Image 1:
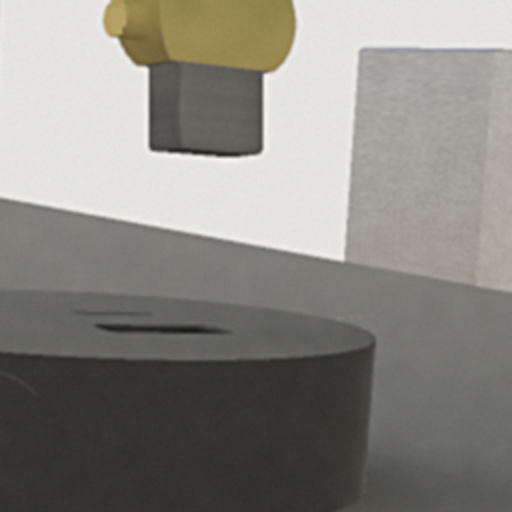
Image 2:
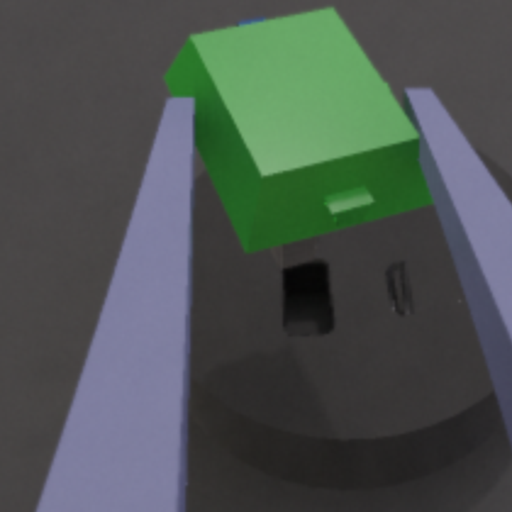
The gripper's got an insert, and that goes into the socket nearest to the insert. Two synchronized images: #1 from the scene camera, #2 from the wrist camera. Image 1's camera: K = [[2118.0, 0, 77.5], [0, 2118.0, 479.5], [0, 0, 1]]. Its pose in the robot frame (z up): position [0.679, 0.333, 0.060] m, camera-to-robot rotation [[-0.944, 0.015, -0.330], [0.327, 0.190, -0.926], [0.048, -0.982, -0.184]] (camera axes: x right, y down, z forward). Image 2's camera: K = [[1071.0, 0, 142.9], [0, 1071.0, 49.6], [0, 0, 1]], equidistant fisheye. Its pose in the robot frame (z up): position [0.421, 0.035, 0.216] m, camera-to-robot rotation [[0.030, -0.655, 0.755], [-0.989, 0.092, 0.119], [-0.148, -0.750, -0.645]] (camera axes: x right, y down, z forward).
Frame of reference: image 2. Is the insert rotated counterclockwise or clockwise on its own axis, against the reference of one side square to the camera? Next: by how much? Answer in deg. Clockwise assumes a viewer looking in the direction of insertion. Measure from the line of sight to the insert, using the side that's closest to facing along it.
28.0° counterclockwise

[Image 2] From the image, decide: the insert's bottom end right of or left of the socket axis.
Left

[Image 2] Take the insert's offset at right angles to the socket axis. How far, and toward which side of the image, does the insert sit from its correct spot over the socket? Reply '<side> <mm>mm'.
left 4.5mm

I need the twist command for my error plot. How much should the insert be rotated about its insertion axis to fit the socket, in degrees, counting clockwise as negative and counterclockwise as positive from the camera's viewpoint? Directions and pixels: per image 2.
-18.5°

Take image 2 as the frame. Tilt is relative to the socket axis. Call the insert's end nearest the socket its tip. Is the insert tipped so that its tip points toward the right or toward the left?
Its tip points toward the left.

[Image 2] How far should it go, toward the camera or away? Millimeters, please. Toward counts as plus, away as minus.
-3.6 mm

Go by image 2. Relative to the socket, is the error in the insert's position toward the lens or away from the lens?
Toward the lens

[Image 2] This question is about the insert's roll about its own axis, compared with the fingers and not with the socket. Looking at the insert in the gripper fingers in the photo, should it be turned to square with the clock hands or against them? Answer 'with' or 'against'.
with
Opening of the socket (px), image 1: (162, 329)
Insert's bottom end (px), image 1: (206, 153)
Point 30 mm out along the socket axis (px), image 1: (173, 131)
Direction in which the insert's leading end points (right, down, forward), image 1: [0.00, 1.00, 0.05]
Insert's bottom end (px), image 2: (280, 234)
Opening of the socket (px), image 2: (306, 296)
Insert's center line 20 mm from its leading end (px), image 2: (290, 165)
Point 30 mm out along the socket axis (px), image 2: (301, 208)
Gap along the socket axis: 27.0 mm
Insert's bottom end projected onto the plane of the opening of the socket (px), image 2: (287, 311)
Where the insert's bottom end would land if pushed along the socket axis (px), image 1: (195, 332)

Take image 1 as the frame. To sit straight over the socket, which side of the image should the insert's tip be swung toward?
Left

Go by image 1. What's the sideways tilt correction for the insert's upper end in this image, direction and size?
Right, 3.2°

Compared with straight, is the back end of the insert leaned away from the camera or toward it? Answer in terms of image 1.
Away from the camera

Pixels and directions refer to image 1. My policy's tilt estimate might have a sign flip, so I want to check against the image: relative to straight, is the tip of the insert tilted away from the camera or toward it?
The tip is tilted toward the camera.
